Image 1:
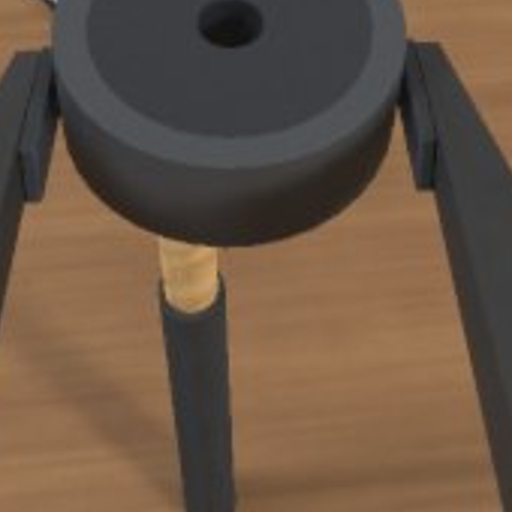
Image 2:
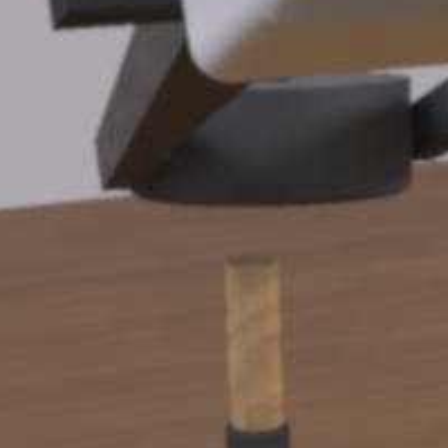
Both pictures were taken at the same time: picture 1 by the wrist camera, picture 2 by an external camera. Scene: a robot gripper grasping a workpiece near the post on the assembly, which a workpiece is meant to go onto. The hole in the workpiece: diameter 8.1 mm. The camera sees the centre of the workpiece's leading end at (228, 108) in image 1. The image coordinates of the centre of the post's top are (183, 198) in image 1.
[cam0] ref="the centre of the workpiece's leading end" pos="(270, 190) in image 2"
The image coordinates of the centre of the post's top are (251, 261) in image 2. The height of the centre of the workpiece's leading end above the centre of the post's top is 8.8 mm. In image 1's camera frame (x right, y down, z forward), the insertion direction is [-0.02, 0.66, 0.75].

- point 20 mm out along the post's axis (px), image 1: (176, 110)
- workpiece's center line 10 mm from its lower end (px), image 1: (229, 58)
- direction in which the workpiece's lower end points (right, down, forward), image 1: [-0.05, 0.70, 0.71]
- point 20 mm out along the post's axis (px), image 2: (246, 127)
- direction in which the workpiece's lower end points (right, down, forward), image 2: [0.03, 0.99, 0.12]
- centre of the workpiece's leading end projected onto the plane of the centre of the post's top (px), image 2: (272, 247)
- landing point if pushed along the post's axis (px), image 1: (230, 146)
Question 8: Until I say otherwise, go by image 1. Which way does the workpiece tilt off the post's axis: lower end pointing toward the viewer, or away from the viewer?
toward
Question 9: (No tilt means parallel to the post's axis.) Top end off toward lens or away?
away
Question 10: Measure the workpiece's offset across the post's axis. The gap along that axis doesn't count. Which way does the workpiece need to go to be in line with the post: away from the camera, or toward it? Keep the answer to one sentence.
It needs to go toward the camera.
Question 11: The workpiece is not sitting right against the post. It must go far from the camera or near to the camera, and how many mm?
Near to the camera, by 7.5 mm.
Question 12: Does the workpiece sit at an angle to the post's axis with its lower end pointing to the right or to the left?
left
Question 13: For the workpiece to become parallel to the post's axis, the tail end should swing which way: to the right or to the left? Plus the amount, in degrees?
1.9° left
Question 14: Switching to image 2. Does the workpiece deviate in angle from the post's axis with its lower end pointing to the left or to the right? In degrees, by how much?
0.6° left
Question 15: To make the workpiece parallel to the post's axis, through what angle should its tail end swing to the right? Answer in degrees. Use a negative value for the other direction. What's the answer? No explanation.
-0.6
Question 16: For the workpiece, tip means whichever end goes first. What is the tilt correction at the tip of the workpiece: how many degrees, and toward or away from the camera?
3.6° away from the camera
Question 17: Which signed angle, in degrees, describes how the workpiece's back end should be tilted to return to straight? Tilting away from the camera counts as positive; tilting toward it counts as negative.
-3.6°
